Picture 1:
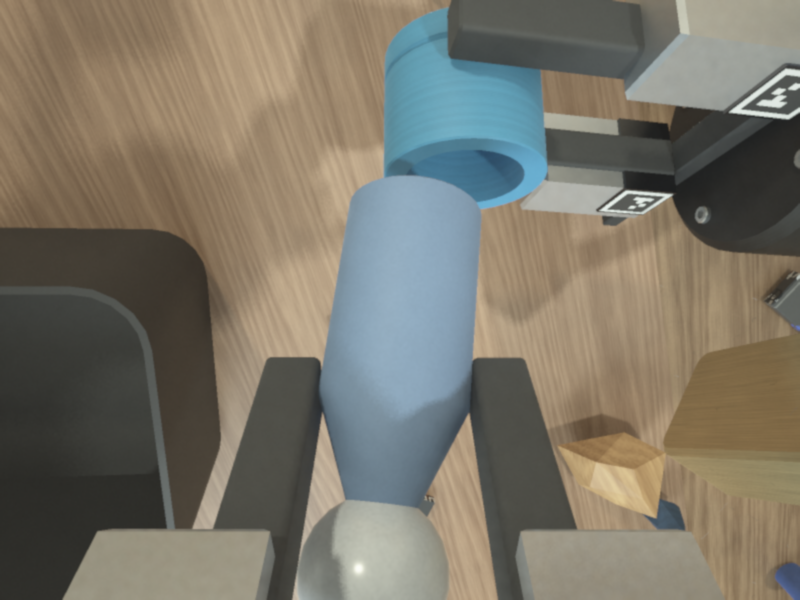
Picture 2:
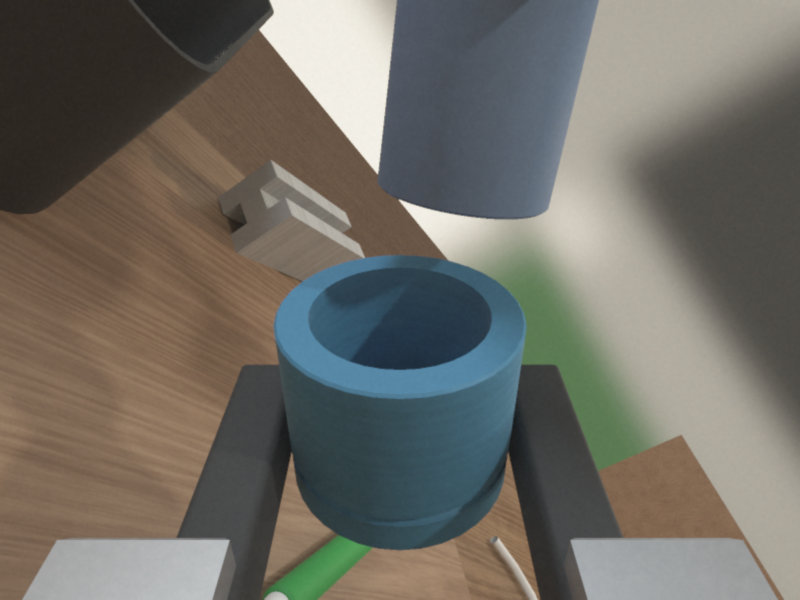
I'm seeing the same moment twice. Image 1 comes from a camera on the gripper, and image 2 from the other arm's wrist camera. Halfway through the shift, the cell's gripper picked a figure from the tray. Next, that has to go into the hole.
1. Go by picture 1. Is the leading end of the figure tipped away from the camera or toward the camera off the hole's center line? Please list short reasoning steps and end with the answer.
If it were straight, the figure would be seen about 67° from end-on
It's seen about 59° from end-on
Its rear end leans 67 - 59 = 8° toward the camera, so its leading end points away from the camera
=> Away
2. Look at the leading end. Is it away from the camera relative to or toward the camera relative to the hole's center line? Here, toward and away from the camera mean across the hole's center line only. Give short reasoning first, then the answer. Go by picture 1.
Picture 1: leading end at [415, 212], hole at [464, 179]
Picture 2: leading end at [461, 194], hole at [399, 311]
Let g be the gap along the axis, d the offset away from picture 1's camera, and s the offset to the right in picture 1
s ≈ -10.9 mm
In picture 1 it looks 6.3 mm out along the axis: 0.9 g + 0.44 d + 0.02 s = 6.3
In picture 2 it looks 9.9 mm across the axis (right is positive): -0.97 d + 0.24 s = 9.9
Solving: g = 13.6 mm, d = -12.9 mm
=> Toward
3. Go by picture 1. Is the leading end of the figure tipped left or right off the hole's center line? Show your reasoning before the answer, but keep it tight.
Leading end at [415, 212]
50 mm back along its center line: [386, 460]
If it were straight, that would be at [416, 463]
The difference has a component of 26.5 px left
At about 5.54 px/mm, that's 26.5 / 5.54 = 4.8 mm
Its rear end leans asin(4.8 / 50) = 6° that way, so its leading end points right
=> Right
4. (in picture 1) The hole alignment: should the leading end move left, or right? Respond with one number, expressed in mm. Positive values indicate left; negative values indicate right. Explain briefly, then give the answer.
Leading end at [415, 212], hole at [464, 179]
Gap along the axis ≈ 13.5 mm
Pushed straight in, it lands at [415, 153]
Its miss has a component of 48.7 px left
Scale that way ≈ 4.47 px/mm
Offset = 48.7 / 4.47 = 10.9 mm
=> -10.9
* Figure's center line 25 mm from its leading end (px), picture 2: [492, 20]
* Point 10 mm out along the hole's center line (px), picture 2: [399, 253]
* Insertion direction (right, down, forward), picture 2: [0.00, 0.85, 0.53]
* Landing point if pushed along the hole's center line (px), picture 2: [457, 268]
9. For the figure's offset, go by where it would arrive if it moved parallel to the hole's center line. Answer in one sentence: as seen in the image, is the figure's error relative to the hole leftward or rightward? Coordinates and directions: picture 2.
Its error is rightward.
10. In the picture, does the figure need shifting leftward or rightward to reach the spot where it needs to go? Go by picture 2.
It needs shifting leftward.
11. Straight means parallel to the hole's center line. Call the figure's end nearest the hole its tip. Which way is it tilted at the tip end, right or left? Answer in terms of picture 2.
left
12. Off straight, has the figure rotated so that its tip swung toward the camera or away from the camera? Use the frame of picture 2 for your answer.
Toward the camera
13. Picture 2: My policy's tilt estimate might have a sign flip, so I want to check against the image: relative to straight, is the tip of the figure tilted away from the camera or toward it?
The tip is tilted toward the camera.
